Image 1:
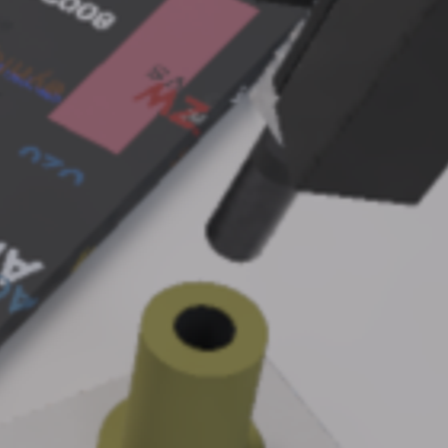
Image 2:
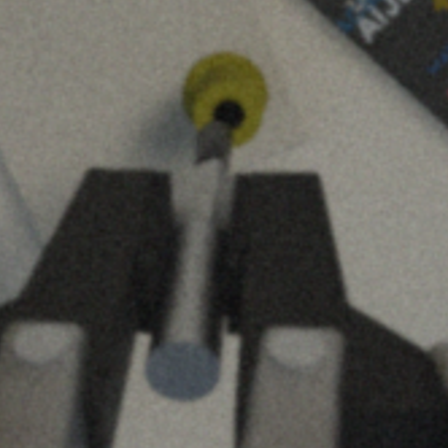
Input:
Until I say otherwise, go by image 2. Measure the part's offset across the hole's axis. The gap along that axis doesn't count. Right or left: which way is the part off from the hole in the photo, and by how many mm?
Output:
Left, 2.2 mm
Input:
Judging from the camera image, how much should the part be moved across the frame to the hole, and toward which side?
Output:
2.2 mm toward the right
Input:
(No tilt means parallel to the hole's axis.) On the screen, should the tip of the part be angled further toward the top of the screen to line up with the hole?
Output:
No
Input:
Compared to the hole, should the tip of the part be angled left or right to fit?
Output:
Left.
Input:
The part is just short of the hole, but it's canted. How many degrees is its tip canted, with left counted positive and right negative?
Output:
-5°
